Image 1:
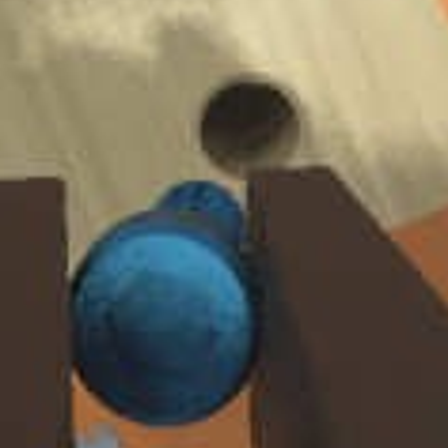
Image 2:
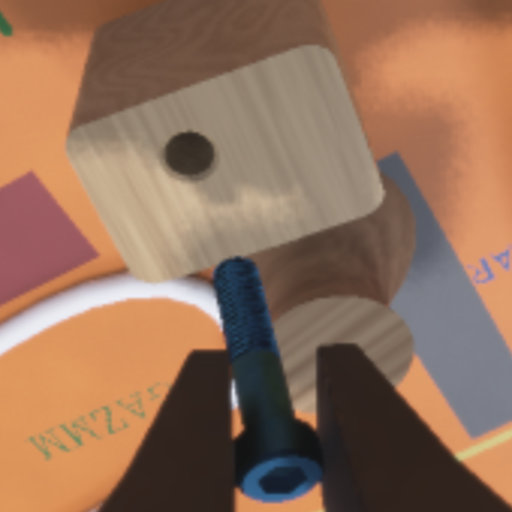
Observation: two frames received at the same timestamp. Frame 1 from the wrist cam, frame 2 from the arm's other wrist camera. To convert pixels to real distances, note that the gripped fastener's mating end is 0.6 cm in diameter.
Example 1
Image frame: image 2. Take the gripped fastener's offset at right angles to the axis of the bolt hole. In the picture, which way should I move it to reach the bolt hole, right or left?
left
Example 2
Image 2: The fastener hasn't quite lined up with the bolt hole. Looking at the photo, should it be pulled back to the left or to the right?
It should be pulled back to the left.
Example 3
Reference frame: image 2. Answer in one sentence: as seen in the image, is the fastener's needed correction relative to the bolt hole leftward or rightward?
Its needed correction is leftward.
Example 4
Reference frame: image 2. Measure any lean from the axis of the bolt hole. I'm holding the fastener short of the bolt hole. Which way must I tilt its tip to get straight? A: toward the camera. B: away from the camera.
B
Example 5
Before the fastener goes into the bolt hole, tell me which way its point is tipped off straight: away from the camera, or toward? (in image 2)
Toward
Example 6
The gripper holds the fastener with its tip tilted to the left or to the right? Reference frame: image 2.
The tip is tilted to the left.
